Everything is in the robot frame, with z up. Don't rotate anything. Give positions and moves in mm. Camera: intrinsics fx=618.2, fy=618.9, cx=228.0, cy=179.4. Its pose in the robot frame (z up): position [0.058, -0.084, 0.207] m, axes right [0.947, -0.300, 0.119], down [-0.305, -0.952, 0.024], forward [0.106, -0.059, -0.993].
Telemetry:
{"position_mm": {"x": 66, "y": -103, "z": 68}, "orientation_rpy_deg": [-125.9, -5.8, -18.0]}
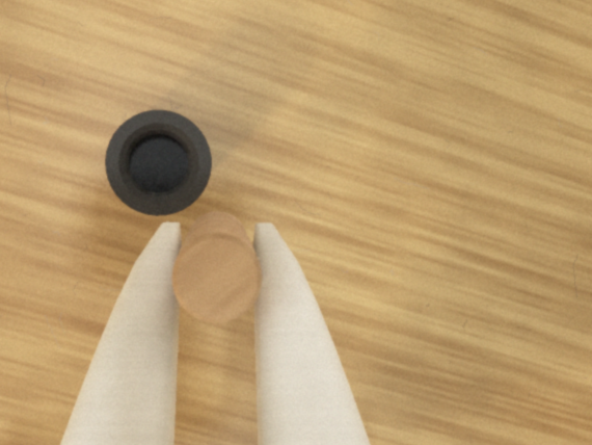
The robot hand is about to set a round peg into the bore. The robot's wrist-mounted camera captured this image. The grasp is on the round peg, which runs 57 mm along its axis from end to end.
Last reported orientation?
[-125.9, -5.8, -18.0]

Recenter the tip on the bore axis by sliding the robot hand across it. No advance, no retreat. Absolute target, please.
{"x": 57, "y": -78, "z": 68}
